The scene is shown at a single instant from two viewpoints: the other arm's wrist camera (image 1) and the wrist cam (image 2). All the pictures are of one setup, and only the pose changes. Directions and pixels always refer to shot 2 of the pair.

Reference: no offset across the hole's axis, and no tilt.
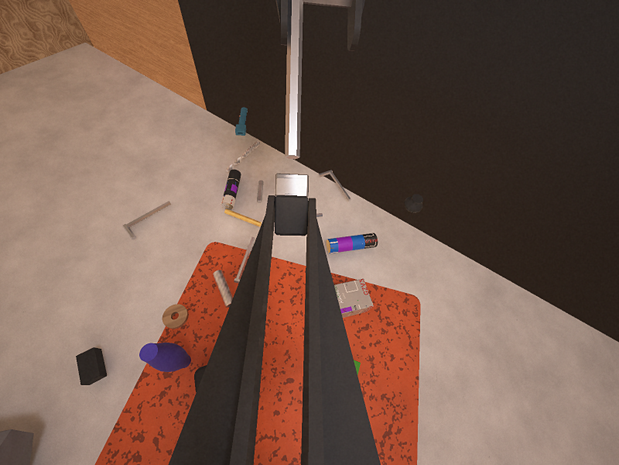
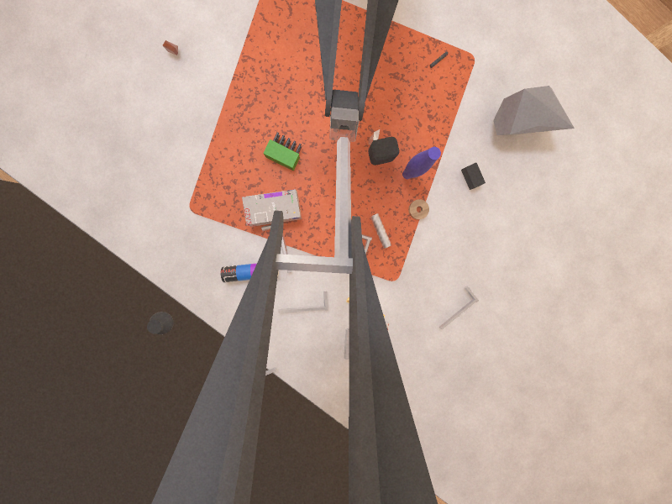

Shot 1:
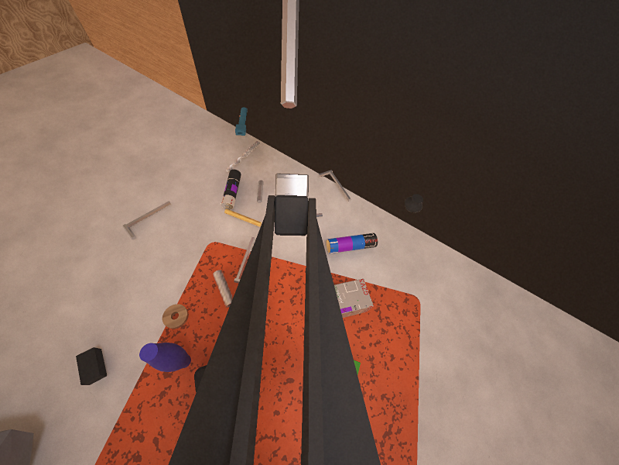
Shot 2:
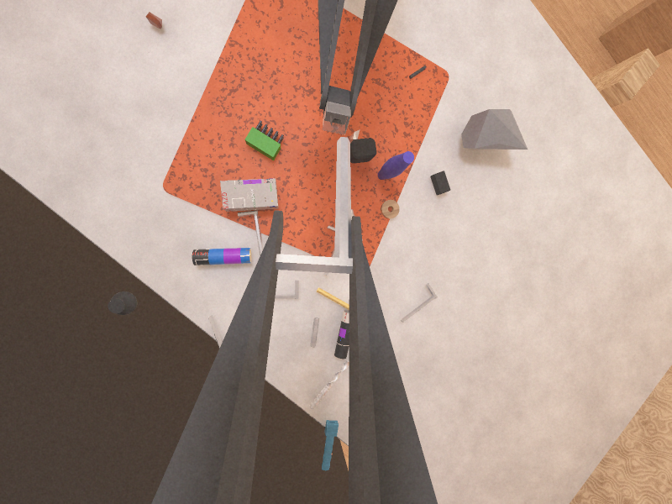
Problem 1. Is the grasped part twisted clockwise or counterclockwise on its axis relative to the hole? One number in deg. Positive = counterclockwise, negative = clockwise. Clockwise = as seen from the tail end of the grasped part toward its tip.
8
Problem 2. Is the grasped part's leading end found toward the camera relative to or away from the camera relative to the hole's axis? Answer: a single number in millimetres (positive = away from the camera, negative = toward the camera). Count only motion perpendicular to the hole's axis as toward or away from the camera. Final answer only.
-8.2
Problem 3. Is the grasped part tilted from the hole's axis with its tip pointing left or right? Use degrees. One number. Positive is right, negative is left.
0
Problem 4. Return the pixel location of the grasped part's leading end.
x=343, y=141

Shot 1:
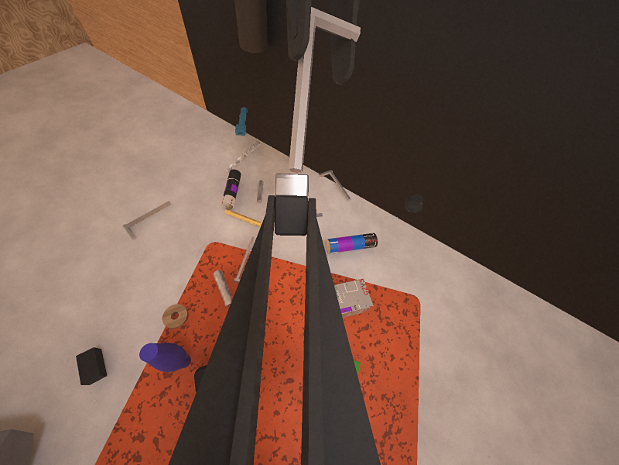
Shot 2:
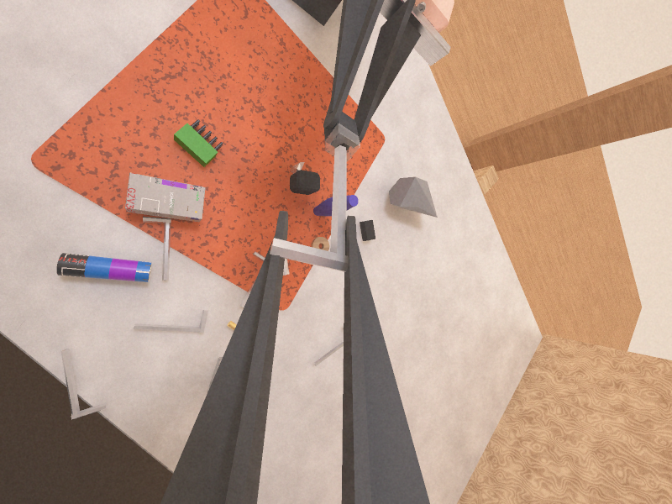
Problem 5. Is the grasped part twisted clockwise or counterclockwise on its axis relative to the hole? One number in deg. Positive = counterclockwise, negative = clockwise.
15
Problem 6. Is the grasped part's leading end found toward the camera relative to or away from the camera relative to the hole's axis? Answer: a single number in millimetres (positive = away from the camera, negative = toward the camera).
-0.9
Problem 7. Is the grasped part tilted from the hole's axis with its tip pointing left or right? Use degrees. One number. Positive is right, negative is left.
5
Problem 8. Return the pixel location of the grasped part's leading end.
x=340, y=150

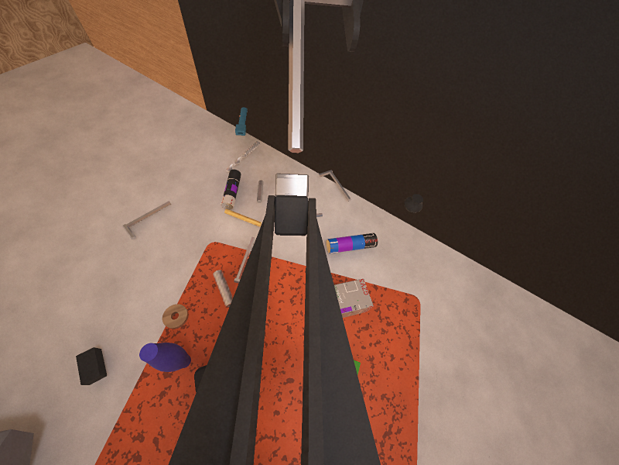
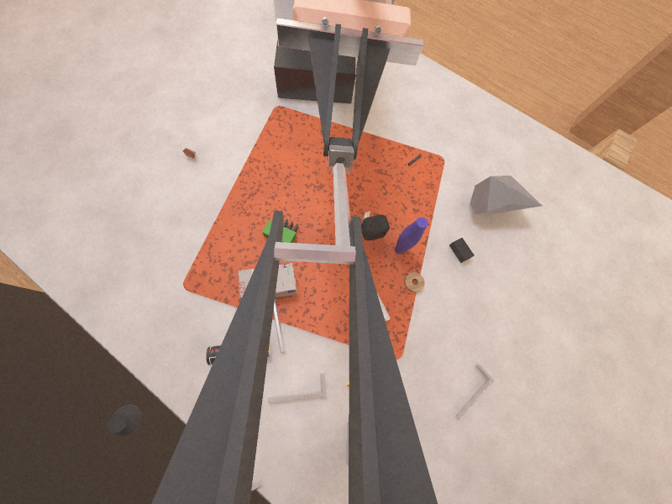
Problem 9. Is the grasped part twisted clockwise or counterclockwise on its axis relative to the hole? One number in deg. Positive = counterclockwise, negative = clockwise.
0
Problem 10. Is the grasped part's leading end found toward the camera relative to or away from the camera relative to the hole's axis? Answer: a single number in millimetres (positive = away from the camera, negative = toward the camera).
-1.2
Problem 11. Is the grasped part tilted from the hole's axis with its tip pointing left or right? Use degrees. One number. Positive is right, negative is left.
0
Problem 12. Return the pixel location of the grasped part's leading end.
x=339, y=167

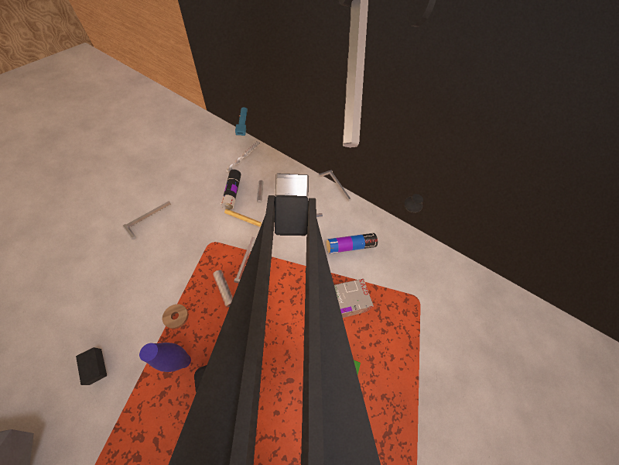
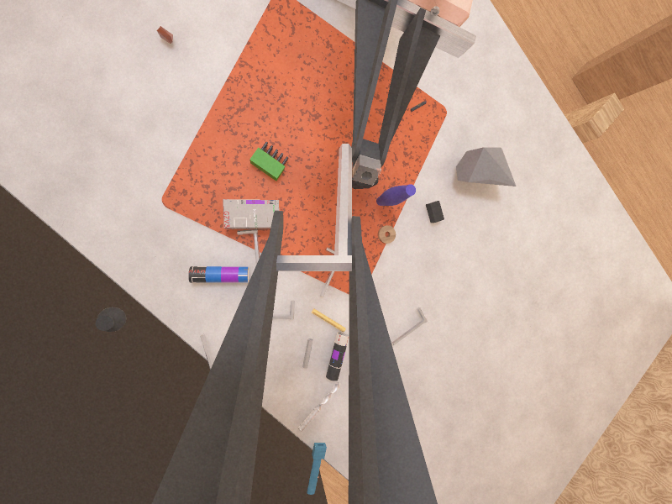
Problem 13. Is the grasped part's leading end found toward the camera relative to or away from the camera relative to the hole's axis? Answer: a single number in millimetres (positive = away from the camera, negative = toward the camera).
-25.2
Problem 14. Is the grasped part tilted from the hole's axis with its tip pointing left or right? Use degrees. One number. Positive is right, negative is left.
0
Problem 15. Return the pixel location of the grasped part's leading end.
x=345, y=148

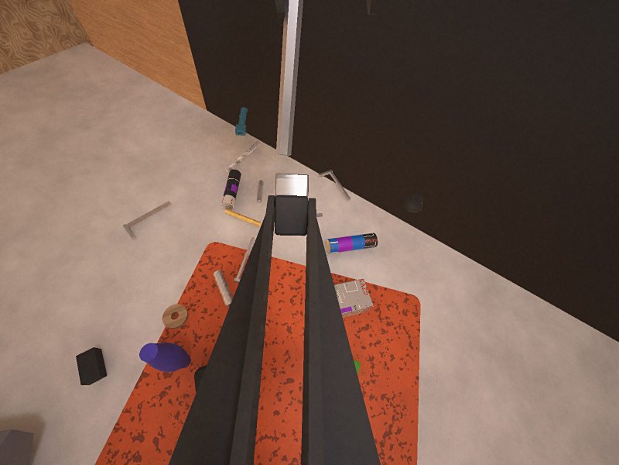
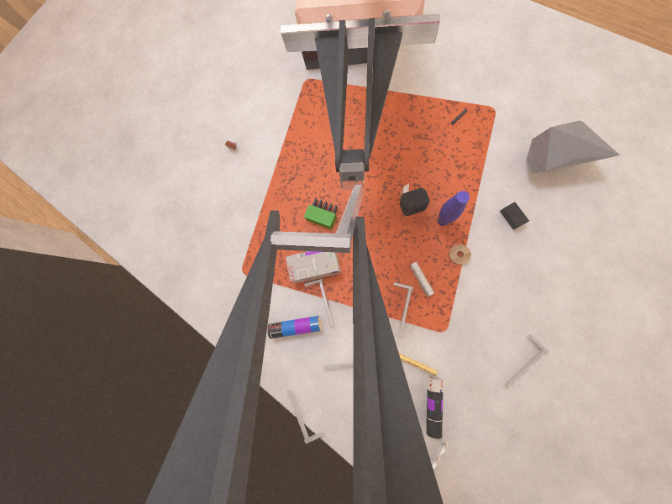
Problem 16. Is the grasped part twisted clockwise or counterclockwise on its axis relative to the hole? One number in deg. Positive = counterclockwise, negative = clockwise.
-2
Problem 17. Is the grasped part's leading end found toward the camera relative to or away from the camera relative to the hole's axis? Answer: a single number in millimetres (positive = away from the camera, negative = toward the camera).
-0.5
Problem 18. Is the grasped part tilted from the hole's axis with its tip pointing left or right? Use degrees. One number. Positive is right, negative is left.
5
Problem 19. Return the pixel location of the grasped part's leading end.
x=358, y=189
